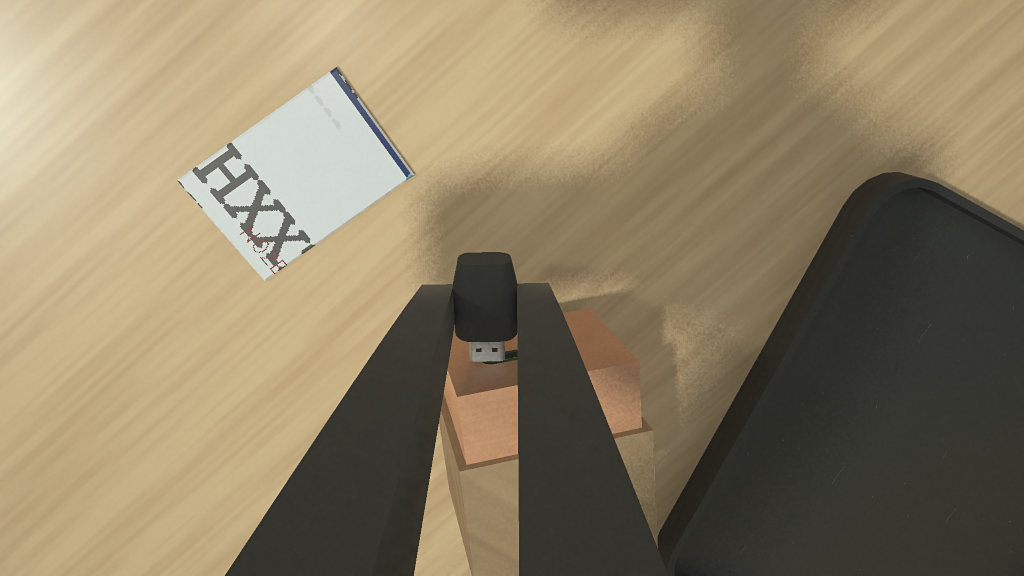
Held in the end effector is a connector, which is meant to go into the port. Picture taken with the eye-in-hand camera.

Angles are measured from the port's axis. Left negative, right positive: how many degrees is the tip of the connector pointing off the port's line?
-5°
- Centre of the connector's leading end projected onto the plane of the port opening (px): (487, 361)
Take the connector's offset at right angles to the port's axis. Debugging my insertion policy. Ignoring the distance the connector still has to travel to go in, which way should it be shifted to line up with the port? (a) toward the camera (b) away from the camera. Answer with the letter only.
b
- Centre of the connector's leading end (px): (487, 359)
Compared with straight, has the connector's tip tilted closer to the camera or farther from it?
Farther from the camera.
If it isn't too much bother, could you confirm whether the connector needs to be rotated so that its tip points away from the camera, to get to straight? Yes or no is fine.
No
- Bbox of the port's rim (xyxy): [486, 351, 523, 362]
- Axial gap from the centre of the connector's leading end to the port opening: 1 mm
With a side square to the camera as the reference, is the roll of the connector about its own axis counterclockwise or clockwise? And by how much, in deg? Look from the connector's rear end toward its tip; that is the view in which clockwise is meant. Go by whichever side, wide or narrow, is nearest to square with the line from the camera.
Clockwise, 2°
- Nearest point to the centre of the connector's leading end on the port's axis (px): (504, 354)
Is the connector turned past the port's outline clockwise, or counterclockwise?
clockwise
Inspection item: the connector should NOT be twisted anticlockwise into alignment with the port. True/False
False
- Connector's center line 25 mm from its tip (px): (484, 263)
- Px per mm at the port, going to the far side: 1.8
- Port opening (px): (505, 356)
